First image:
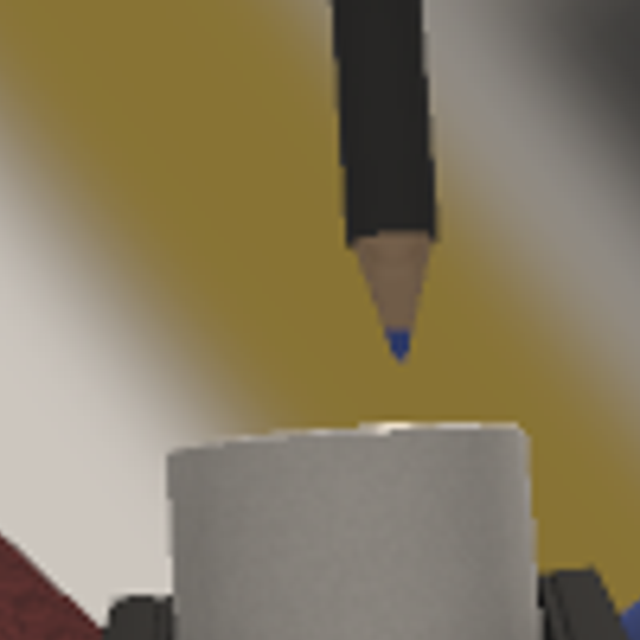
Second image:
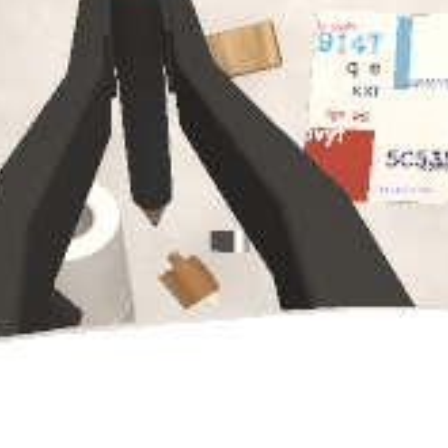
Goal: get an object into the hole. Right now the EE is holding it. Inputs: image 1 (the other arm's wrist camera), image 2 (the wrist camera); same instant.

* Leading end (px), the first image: (400, 360)
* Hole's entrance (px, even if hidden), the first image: (345, 442)
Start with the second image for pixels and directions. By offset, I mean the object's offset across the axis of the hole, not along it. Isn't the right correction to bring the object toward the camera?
No
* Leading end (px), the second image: (155, 225)
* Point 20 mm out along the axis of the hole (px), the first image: (332, 217)
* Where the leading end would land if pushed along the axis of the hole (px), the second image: (157, 248)
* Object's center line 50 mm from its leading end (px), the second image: (141, 81)
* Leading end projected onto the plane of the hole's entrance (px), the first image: (407, 459)
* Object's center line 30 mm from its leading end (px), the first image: (382, 85)
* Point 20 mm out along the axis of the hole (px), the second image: (52, 169)
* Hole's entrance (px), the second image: (63, 216)
